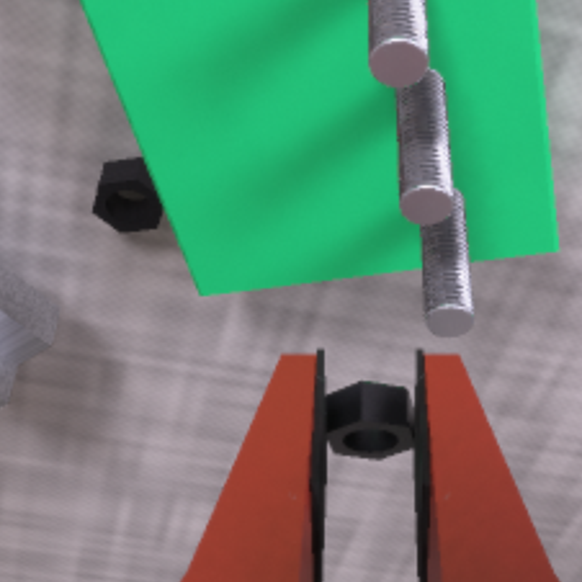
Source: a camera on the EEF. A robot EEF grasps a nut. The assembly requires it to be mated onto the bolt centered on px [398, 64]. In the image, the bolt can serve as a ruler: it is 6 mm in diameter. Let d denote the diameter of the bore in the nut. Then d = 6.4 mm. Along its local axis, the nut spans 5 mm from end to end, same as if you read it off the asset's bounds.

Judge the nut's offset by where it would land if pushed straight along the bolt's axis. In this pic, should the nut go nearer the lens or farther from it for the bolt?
Nearer
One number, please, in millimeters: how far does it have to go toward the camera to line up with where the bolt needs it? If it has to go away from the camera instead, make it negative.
+41.9 mm
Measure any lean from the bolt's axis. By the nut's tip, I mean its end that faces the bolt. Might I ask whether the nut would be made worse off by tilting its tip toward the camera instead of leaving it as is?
Yes
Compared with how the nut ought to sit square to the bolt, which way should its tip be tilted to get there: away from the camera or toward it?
Away from the camera
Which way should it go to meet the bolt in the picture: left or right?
Right
